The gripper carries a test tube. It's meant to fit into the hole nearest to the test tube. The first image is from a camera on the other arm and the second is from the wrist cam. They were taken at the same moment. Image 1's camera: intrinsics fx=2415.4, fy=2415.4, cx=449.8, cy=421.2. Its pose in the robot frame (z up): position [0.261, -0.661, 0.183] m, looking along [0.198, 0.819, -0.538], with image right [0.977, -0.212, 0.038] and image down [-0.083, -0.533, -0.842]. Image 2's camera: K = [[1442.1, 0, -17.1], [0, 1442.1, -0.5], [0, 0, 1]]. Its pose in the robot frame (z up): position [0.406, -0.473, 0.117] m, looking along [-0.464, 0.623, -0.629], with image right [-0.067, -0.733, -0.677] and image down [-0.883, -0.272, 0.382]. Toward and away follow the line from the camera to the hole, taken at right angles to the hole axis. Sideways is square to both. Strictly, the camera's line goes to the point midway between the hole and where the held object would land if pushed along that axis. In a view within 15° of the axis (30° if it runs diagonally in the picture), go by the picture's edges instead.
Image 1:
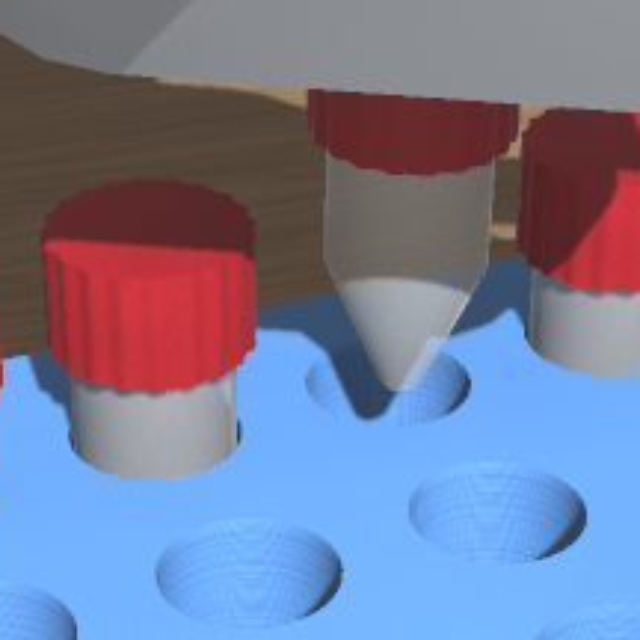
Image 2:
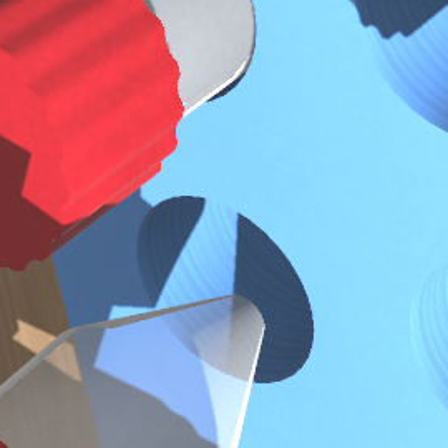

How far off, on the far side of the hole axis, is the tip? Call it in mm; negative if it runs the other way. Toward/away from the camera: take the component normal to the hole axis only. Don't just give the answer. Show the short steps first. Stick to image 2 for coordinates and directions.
Image 2: tip at [242, 317], hole at [221, 290]
Image 1: tip at [400, 380], hole at [388, 381]
Let g be the gap along the axis, d the offset away from image 2's camera, and s the offset downward in image 2
s ≈ 3.1 mm
In image 2 it looks 0.2 mm out along the axis: 0.77 g + 0.64 d - 0.01 s = 0.2
In image 1 it looks 1.5 mm across the axis (right is positive): -0.93 d - 0.37 s = 1.5
Solving: g = 2.7 mm, d = -2.8 mm
Answer: -2.8
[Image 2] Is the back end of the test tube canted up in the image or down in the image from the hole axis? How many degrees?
Down, 1°
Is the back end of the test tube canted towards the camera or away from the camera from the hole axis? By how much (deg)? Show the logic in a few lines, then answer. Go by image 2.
Tip at [242, 317]
20 mm back along its center line: [116, 440]
If it were straight, that would be at [110, 438]
The difference has a component of 2.9 px towards the camera
At about 6.44 px/mm, that's 2.9 / 6.44 = 0.5 mm
Its back end leans asin(0.5 / 20) = 1° that way, so its tip points away from the camera
Answer: Towards, 1°
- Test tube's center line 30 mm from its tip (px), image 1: [410, 164]
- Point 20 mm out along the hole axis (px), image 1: [392, 240]
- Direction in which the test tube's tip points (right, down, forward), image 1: [-0.05, 0.83, 0.56]
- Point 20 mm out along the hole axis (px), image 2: [92, 404]
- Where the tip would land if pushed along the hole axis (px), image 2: [257, 302]
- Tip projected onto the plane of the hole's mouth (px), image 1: [399, 399]
